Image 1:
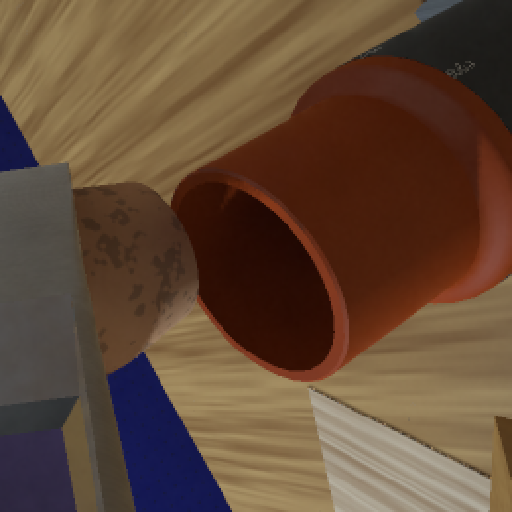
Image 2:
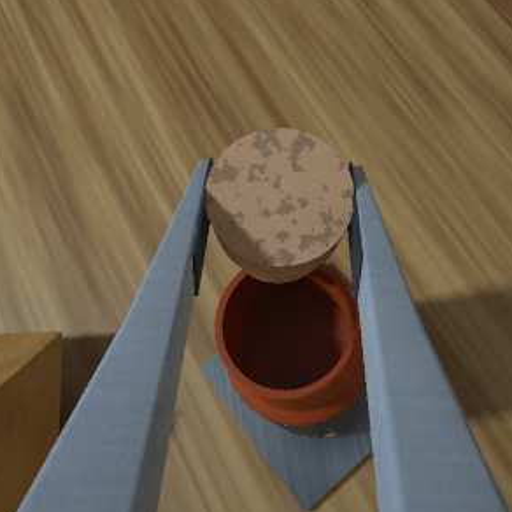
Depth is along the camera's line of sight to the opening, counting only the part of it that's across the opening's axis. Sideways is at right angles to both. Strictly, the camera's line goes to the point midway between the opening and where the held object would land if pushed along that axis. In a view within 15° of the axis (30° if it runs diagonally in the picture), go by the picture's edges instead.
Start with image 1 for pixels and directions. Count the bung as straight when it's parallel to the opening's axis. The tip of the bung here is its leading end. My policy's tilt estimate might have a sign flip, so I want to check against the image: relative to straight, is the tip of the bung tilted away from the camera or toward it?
The tip is tilted away from the camera.
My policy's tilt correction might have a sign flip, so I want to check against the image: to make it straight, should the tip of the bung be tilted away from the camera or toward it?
The tip should be tilted toward the camera.
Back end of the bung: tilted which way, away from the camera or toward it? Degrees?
Toward the camera, 4°
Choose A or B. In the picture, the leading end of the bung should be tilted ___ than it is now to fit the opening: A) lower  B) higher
B
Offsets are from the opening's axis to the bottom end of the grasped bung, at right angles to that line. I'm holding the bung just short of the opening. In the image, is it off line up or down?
up
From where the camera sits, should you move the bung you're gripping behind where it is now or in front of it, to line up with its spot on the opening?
In front
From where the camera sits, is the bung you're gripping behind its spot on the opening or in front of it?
Behind
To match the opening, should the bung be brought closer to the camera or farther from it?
Closer
